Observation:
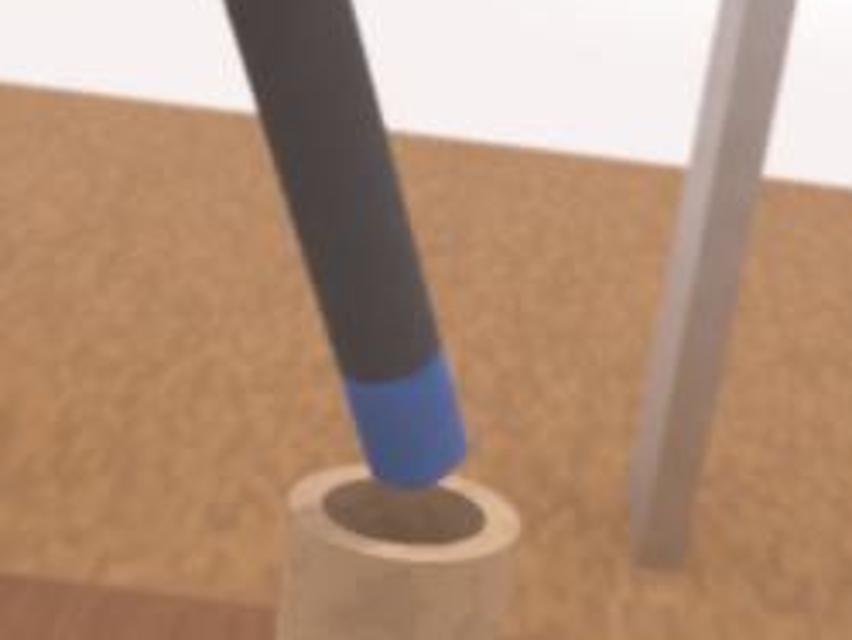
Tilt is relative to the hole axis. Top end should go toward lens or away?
away

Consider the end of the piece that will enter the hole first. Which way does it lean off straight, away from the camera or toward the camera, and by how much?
Away from the camera, 17°

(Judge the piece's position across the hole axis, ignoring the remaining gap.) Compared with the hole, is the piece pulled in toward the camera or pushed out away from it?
Pushed out

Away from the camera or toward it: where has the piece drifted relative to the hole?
Away from it

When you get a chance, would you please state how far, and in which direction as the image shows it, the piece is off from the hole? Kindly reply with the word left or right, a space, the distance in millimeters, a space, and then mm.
right 0.9 mm

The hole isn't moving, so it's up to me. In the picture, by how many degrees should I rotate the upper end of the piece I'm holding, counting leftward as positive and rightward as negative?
-19°

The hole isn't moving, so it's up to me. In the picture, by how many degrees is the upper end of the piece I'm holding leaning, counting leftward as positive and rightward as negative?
19°
